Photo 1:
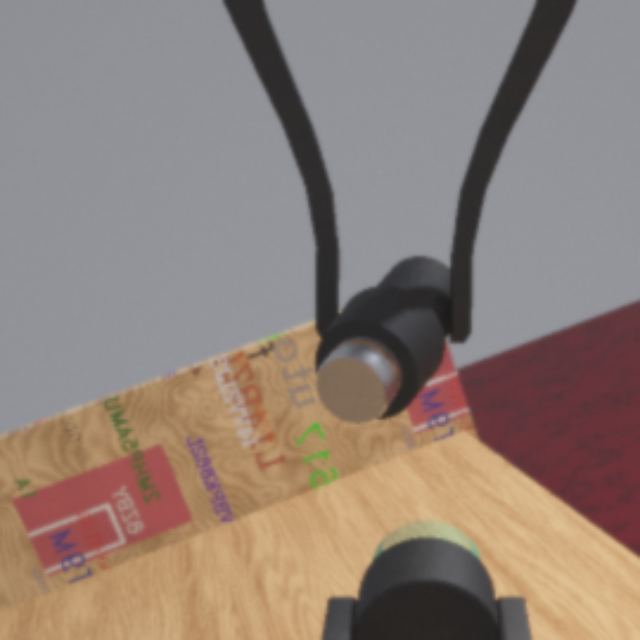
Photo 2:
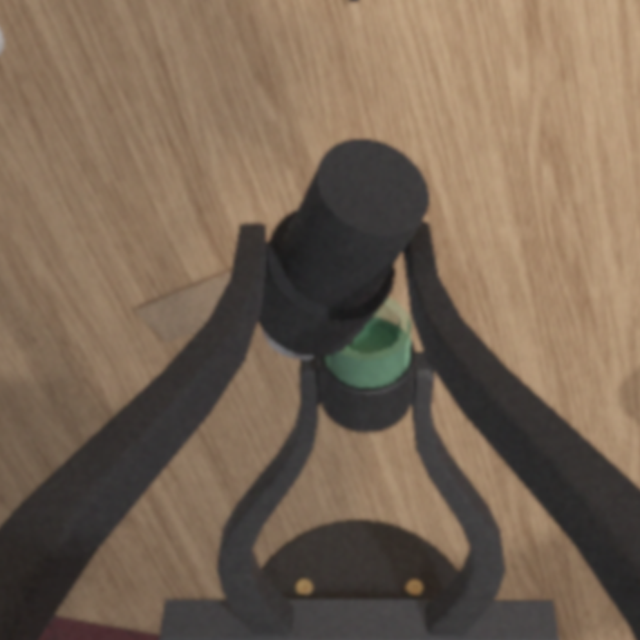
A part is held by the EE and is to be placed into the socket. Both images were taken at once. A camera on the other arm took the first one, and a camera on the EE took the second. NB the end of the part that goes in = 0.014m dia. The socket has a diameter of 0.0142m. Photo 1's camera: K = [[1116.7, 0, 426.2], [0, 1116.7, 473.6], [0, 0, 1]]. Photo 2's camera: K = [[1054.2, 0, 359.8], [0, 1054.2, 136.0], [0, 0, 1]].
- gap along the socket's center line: 26.8 mm
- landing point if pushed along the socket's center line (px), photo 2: (299, 414)

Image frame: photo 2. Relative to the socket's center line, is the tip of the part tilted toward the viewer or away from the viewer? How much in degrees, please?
11° away
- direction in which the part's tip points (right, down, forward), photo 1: [-0.29, 0.51, -0.81]
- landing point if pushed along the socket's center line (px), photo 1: (340, 442)
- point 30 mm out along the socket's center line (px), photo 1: (426, 500)

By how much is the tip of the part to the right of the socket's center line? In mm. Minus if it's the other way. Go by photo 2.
-14.0

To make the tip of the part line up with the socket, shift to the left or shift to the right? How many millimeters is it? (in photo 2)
14.0 mm right
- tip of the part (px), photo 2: (296, 325)
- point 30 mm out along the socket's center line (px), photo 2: (370, 225)

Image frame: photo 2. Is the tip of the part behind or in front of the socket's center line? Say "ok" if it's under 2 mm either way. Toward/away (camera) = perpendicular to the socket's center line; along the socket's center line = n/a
in front
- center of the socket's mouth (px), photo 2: (367, 325)
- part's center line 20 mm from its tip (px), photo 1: (386, 344)
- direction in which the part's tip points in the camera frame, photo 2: [-0.31, 0.60, 0.74]
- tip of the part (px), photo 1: (350, 391)
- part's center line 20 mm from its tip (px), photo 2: (327, 269)
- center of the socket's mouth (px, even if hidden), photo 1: (426, 571)
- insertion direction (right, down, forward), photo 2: [-0.01, 0.77, 0.64]

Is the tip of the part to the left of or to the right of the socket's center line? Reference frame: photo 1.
left

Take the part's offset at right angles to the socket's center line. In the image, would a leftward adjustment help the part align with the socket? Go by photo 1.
No
